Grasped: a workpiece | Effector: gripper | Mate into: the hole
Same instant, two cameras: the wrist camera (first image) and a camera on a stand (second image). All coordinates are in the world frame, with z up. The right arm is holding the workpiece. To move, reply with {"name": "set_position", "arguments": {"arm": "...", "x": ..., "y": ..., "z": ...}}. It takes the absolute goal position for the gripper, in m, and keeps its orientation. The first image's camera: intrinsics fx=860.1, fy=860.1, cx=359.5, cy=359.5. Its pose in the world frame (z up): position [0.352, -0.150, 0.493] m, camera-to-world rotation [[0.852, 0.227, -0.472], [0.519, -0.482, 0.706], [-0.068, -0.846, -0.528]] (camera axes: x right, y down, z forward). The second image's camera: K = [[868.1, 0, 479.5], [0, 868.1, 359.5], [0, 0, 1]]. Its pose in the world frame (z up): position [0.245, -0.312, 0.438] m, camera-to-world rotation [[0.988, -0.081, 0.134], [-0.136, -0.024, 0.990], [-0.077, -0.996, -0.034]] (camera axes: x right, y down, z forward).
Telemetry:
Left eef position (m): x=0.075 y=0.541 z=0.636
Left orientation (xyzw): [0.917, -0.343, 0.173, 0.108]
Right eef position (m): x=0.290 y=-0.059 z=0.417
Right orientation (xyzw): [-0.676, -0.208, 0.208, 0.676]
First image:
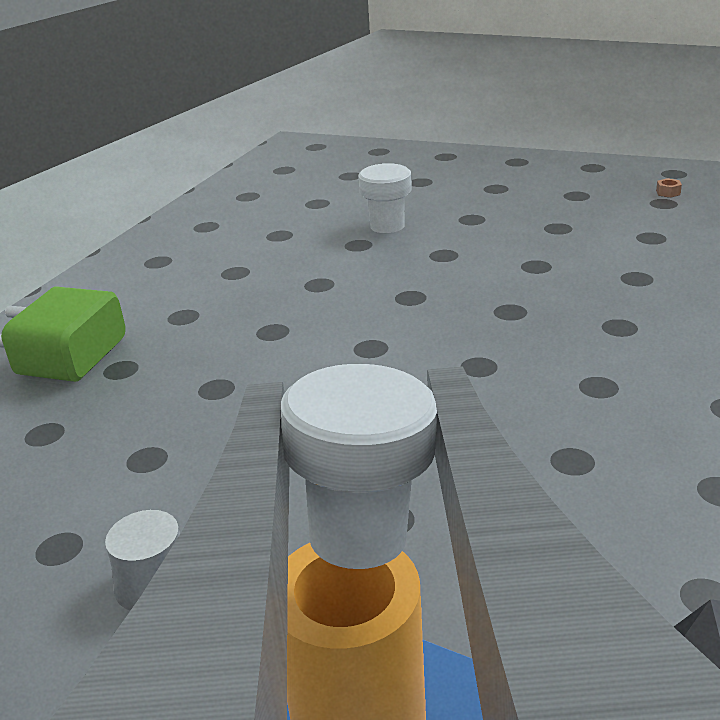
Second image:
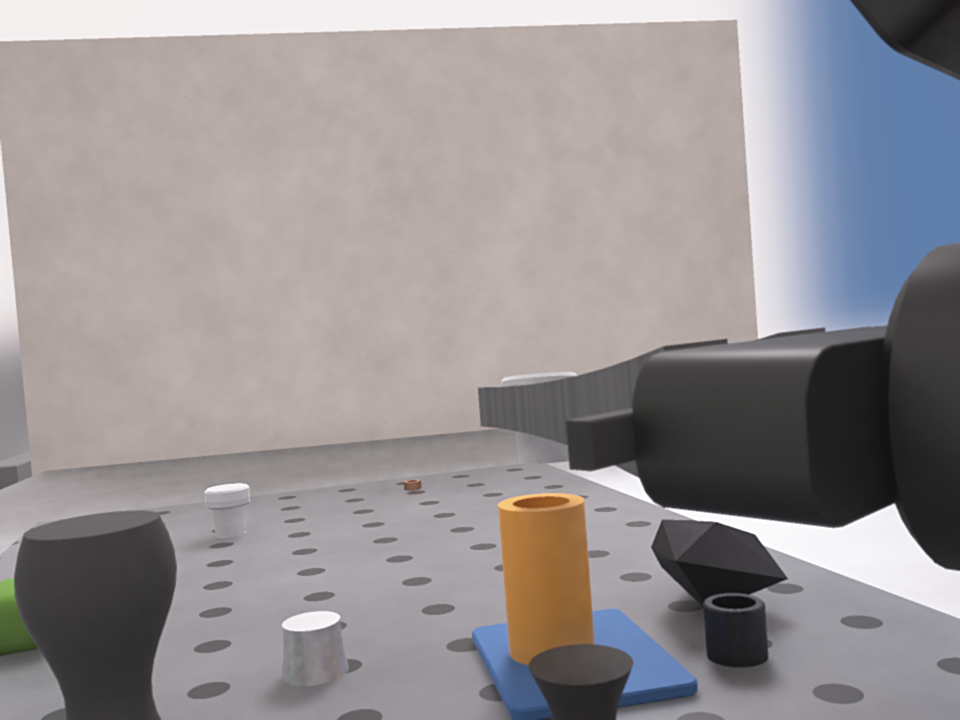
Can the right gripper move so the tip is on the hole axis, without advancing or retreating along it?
{"name": "set_position", "arguments": {"arm": "right", "x": 0.287, "y": -0.060, "z": 0.417}}
